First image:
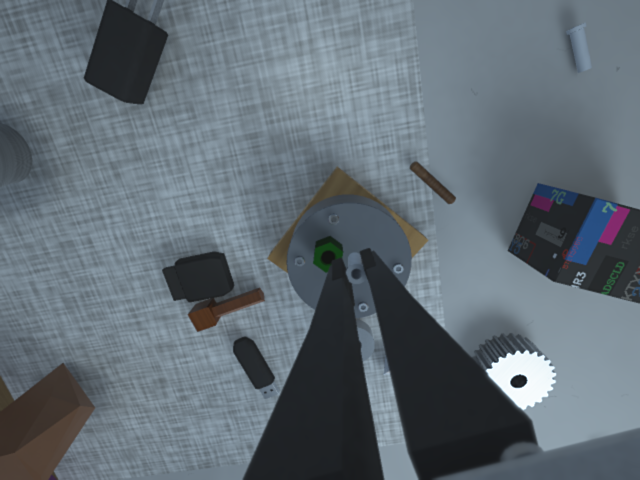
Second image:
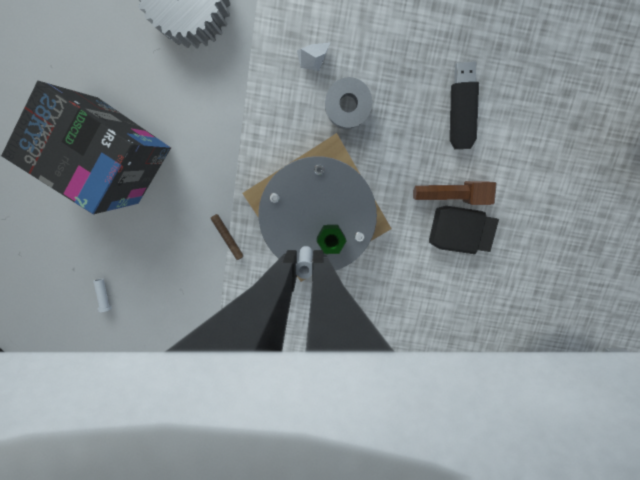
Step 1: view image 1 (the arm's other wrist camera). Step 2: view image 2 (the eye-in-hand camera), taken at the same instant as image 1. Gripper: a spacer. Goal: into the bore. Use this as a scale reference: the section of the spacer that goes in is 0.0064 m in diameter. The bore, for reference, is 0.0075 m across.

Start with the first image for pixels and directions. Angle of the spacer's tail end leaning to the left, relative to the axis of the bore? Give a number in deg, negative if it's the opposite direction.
2
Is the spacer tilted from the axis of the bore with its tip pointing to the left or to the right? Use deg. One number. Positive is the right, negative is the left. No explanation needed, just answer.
2
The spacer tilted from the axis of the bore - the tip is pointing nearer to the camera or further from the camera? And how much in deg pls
further, 6 degrees
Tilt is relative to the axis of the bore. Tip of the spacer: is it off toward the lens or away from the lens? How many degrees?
Away from the lens, 6°
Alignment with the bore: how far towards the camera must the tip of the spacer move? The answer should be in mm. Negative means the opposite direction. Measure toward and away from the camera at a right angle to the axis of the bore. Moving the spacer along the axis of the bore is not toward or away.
-5.0
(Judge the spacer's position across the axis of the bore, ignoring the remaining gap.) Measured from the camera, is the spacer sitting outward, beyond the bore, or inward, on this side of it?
Inward
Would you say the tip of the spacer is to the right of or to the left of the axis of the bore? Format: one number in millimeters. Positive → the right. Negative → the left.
13.2
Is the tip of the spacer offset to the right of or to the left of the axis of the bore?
right
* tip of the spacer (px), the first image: (354, 258)
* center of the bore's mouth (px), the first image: (328, 257)
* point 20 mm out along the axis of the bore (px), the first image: (327, 272)
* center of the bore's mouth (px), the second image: (331, 241)
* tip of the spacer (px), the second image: (306, 252)
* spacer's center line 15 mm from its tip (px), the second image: (305, 263)
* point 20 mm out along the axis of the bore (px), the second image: (332, 250)
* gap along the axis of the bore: 18.0 mm
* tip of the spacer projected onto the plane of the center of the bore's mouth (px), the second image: (307, 243)
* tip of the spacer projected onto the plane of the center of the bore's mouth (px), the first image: (352, 246)
